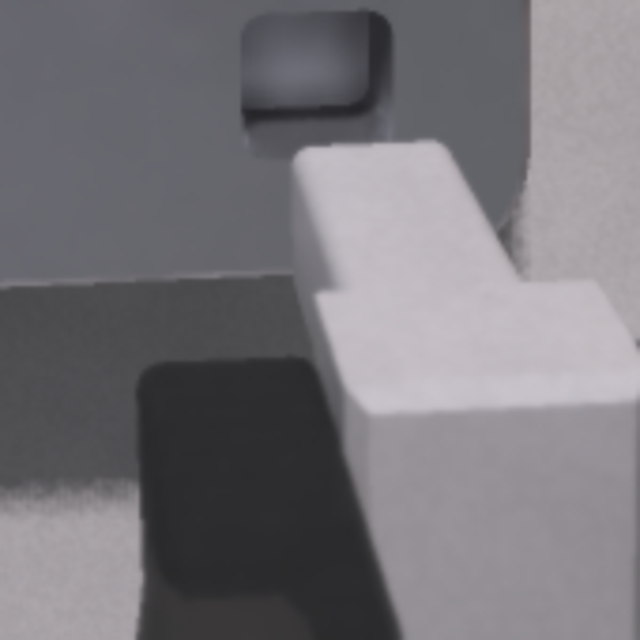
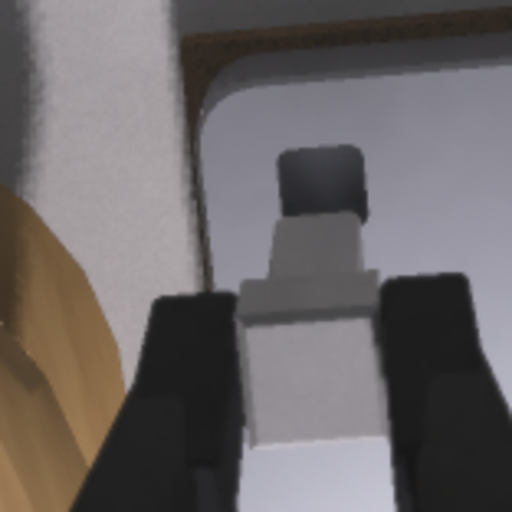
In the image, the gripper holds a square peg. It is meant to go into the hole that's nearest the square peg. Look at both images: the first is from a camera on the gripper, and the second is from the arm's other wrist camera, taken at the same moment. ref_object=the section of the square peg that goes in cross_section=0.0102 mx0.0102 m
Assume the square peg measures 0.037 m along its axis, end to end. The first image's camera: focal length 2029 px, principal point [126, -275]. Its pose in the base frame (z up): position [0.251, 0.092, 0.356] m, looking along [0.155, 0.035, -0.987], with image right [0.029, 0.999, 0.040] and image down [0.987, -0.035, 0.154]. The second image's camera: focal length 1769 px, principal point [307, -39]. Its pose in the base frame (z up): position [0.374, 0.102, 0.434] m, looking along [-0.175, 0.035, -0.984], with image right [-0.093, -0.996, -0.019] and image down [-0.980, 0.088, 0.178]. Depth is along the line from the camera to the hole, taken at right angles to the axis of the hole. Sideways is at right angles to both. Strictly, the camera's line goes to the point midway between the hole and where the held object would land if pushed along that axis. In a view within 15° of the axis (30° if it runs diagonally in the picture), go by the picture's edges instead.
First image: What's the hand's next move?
It's lined up and straight, so slide it straight in.
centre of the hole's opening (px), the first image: [317, 85]
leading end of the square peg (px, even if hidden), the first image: [371, 218]
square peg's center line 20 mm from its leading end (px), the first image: [432, 363]
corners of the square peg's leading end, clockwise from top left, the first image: [296, 151], [443, 144], [444, 284], [299, 291]
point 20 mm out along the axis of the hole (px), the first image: [357, 184]
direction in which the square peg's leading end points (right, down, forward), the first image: [-0.05, -0.15, 0.99]
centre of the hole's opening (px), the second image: [322, 188]
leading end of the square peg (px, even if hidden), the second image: [320, 254]
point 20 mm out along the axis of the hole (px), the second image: [320, 238]
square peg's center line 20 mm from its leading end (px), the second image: [316, 317]
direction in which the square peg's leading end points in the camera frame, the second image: [0.02, -0.18, 0.98]
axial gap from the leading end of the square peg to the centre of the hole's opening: 25.6 mm
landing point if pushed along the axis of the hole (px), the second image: [322, 188]
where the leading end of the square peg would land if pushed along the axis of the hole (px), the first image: [317, 86]
